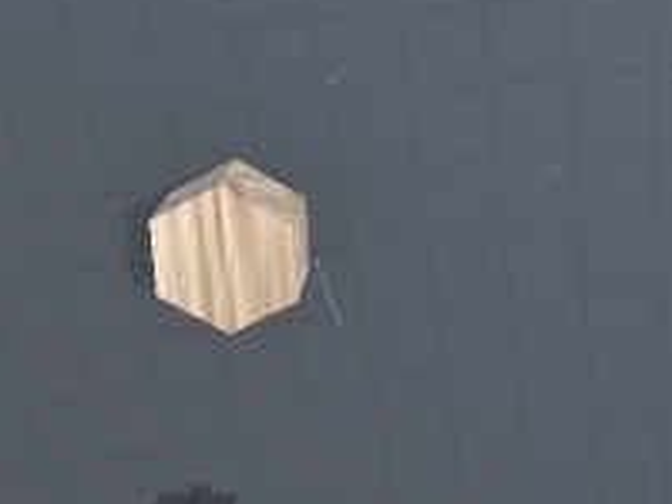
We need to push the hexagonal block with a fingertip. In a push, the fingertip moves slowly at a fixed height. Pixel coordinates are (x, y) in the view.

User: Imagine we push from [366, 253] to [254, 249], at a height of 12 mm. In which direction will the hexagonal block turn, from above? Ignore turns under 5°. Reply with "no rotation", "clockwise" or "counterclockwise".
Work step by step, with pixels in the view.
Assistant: In the view, it goes mostly left.
The center of mass is at [232, 246].
The push's line passes through the center of mass.
Pushing left, through the center of mass, slides it with almost no turn.
Answer: no rotation
